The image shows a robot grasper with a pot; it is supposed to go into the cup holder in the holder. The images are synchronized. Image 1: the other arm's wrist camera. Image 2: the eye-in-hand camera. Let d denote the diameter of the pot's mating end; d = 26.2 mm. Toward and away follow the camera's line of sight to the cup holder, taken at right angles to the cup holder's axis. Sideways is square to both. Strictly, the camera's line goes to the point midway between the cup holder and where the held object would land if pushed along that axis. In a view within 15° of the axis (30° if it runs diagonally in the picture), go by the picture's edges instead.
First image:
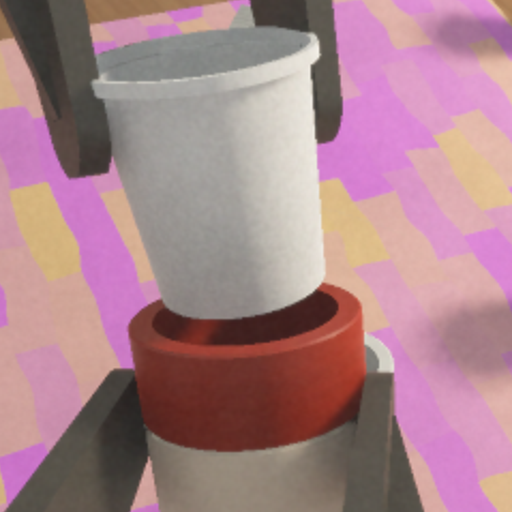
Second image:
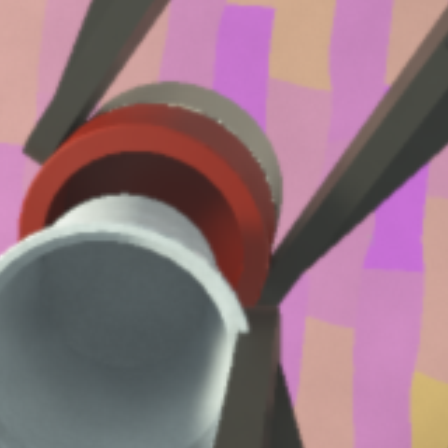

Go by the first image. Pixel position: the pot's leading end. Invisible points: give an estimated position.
[244, 282]
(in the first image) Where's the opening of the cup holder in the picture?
[246, 312]
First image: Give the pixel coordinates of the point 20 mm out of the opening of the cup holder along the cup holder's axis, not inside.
[231, 185]
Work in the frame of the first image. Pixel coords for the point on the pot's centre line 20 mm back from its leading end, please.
[219, 160]
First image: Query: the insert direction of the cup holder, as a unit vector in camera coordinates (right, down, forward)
[0.03, 0.91, 0.42]
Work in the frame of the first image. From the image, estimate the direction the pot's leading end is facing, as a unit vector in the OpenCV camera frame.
[0.09, 0.85, 0.52]
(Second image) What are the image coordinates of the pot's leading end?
[126, 284]
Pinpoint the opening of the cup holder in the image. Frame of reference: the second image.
[143, 249]
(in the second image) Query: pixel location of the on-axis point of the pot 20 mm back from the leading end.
[115, 326]
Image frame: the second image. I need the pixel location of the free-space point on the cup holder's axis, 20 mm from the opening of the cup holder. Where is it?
[117, 296]
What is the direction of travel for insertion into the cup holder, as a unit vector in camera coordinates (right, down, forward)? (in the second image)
[0.00, -0.37, 0.93]
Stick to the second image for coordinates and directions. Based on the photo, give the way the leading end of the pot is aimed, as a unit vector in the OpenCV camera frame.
[-0.11, -0.31, 0.95]
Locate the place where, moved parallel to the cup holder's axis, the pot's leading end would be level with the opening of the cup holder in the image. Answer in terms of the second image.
[131, 276]
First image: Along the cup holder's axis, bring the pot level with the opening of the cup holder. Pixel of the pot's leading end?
[246, 302]
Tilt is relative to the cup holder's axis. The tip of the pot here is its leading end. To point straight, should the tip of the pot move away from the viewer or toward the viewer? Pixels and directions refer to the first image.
toward
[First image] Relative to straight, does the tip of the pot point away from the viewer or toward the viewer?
away
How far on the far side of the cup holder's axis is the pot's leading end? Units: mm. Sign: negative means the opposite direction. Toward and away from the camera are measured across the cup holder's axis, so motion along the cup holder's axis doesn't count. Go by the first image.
+4.7
